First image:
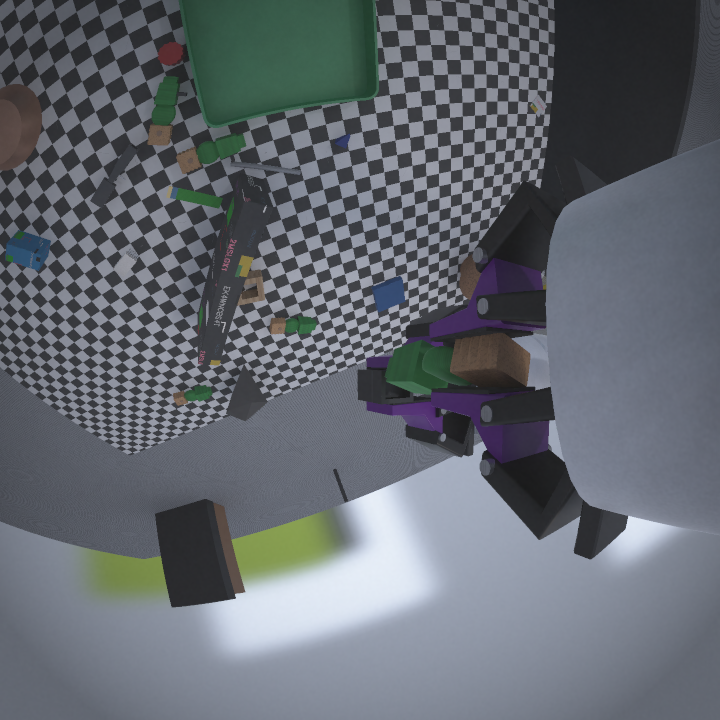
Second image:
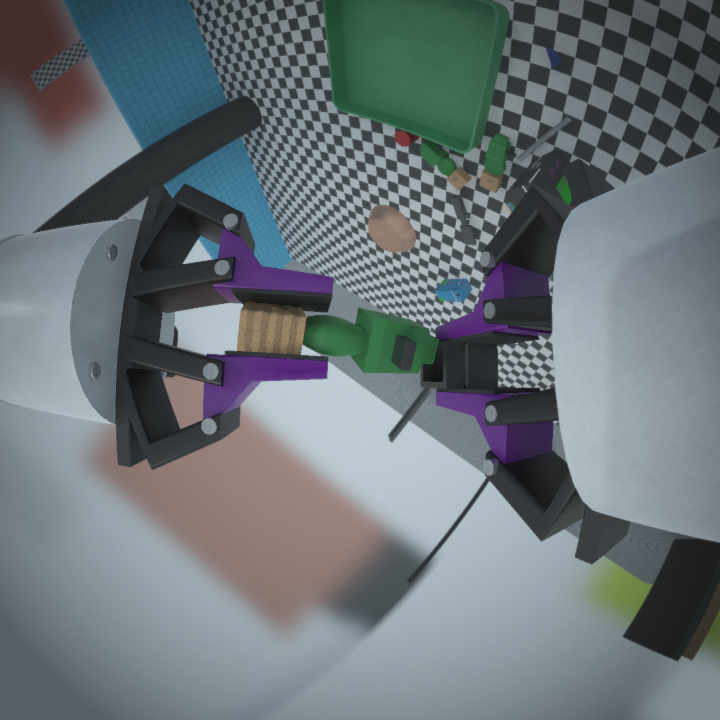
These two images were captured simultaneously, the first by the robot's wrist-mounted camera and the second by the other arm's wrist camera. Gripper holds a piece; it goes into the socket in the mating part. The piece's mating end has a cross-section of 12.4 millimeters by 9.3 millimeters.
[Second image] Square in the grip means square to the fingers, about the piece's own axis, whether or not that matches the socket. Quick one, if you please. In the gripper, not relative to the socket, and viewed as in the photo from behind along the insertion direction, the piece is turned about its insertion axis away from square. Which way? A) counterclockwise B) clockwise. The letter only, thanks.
B
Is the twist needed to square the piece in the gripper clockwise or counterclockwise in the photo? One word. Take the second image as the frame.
counterclockwise
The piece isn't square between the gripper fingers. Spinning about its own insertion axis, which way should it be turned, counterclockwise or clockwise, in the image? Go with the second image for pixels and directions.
counterclockwise
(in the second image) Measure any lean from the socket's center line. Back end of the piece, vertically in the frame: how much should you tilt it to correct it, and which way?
5°, down
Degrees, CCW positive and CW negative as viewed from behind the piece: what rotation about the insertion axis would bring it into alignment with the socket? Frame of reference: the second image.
21°
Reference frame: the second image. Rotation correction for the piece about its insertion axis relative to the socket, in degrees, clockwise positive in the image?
-21
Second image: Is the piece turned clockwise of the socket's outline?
Yes.
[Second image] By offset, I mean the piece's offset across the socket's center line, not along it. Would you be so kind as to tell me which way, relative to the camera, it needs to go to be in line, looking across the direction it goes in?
Toward the camera
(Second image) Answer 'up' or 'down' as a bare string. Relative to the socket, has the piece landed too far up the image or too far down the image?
up
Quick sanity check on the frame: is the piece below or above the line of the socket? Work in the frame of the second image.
Above
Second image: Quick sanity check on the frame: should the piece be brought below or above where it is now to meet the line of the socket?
Below
